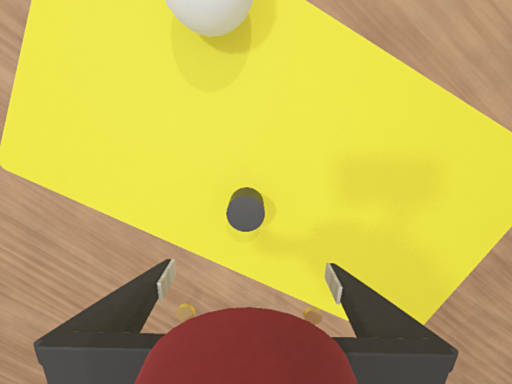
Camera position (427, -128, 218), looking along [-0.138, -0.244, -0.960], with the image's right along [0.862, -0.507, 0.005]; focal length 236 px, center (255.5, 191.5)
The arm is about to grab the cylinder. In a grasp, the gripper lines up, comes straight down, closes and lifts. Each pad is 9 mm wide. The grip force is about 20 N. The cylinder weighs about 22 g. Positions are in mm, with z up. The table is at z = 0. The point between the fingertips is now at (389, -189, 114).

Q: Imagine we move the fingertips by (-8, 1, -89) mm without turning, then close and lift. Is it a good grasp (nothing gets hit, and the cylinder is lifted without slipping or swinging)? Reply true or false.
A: true

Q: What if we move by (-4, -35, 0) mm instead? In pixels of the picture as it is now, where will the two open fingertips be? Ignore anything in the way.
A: (206, 317) and (345, 320)

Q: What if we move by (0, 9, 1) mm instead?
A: (164, 254) and (317, 257)

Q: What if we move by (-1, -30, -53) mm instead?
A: (221, 255) and (321, 258)

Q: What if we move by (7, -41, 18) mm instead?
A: (226, 346) and (386, 349)

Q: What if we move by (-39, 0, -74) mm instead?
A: (165, 235) and (257, 238)

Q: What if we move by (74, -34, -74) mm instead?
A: (305, 203) and (399, 206)

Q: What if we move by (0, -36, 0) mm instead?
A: (215, 316) and (353, 319)

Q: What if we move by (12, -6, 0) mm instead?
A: (200, 264) and (350, 267)
